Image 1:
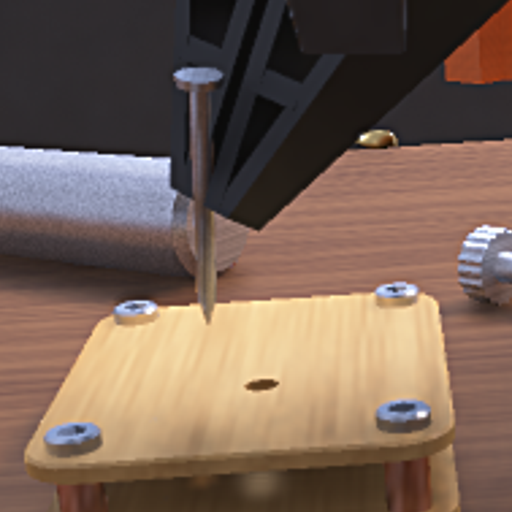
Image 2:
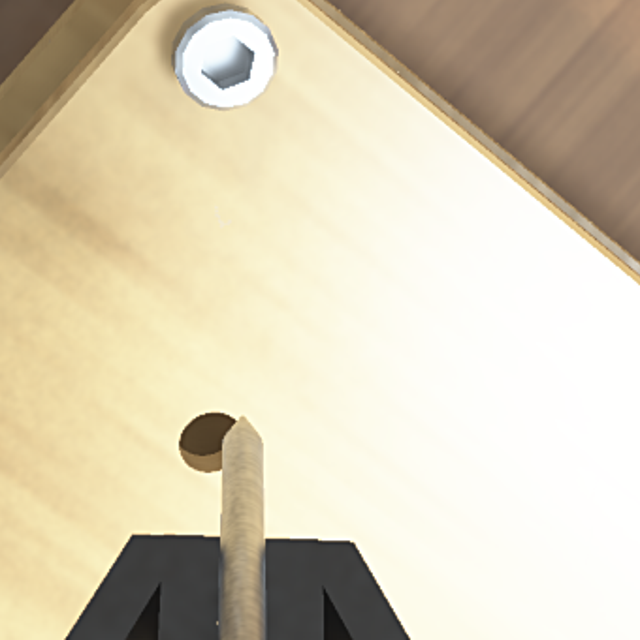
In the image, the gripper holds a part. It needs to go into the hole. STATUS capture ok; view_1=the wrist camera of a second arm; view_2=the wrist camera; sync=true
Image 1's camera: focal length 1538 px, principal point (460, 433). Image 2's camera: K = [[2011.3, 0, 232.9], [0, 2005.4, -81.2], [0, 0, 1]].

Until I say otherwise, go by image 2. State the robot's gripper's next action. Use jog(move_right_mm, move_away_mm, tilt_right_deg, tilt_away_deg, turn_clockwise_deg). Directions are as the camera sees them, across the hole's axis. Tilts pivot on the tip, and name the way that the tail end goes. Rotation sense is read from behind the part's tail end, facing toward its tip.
jog(-2.2, 5.9, 10, 6, 0)
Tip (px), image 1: (208, 324)
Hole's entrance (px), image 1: (261, 385)
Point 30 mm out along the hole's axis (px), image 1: (234, 127)
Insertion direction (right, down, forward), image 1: [0.05, 0.93, 0.36]
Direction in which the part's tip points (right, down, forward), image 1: [-0.05, 0.86, 0.51]
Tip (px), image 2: (242, 418)
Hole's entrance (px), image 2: (211, 442)
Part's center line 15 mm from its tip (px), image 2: (242, 554)
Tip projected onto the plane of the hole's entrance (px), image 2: (213, 347)
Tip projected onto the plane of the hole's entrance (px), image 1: (217, 399)
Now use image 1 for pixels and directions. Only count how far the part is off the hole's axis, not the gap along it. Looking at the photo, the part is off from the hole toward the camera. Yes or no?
Yes
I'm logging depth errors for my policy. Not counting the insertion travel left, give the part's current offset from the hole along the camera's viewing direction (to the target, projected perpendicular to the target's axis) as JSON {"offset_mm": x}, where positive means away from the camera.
{"offset_mm": -4}
